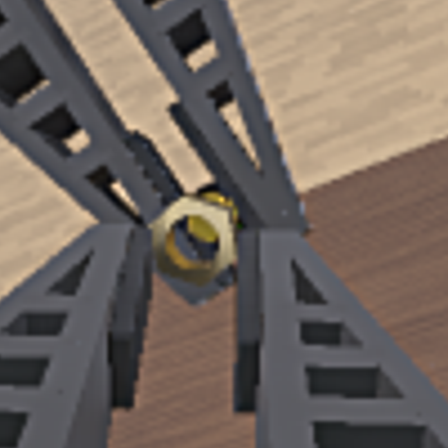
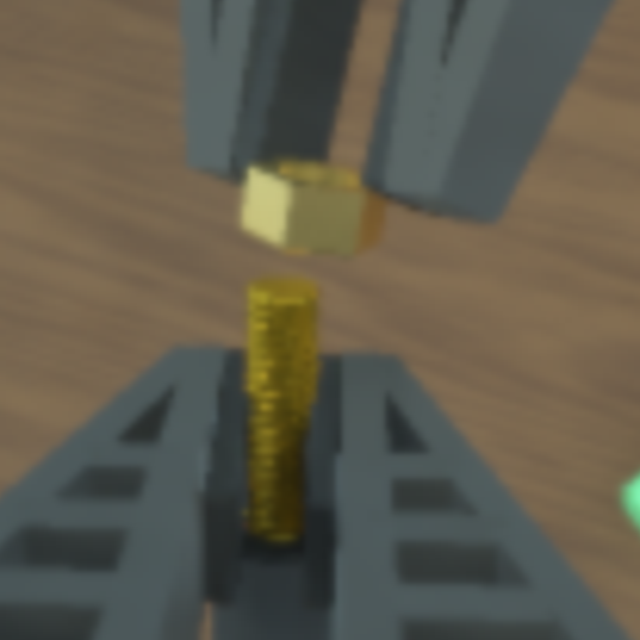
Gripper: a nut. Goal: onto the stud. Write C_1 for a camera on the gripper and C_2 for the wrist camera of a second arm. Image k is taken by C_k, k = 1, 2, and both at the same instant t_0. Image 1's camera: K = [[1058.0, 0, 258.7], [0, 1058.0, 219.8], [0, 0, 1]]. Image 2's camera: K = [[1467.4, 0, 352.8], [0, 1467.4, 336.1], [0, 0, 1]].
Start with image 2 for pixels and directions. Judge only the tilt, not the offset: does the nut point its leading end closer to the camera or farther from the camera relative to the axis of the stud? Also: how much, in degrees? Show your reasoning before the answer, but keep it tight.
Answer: If it were straight, the nut would be seen about 73° from end-on
It's seen about 76° from end-on
Its rear end leans 76 - 73 = 3° farther from the camera, so its leading end points closer to the camera
Answer: 3° closer

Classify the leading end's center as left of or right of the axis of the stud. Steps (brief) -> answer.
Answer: Leading end at [311, 238], stud at [283, 286]
Gap along the axis ≈ 3.5 mm
Pushed straight on, it lands at [310, 281]
Its miss has a component of 26.5 px right
Scale that way ≈ 12.72 px/mm
Offset = 26.5 / 12.72 = 2.1 mm
Answer: right

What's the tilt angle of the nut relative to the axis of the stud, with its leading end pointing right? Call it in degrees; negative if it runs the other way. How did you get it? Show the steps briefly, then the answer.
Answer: Leading end at [311, 238]
10 mm back along its center line: [329, 112]
If it were straight, that would be at [314, 112]
The difference has a component of 15.2 px right
At about 13.15 px/mm, that's 15.2 / 13.15 = 1.2 mm
Its rear end leans asin(1.2 / 10) = 7° that way, so its leading end points left
Answer: -7

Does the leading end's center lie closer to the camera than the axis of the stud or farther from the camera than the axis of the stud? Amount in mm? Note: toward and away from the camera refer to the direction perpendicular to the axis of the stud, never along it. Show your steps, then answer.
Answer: Leading end at [311, 238], stud at [283, 286]
Gap along the axis ≈ 3.5 mm
Pushed straight on, it lands at [310, 281]
Its miss has a component of 5.5 px farther from the camera
Scale that way ≈ 4.06 px/mm
Offset = 5.5 / 4.06 = 1.4 mm
Answer: 1.4 mm farther
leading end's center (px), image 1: [200, 236]
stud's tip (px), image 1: [210, 217]
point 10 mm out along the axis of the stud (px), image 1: [201, 218]
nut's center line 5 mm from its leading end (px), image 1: [192, 242]
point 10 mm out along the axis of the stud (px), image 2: [285, 161]
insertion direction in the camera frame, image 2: [-0.03, 0.94, 0.35]
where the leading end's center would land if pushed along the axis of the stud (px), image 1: [203, 236]
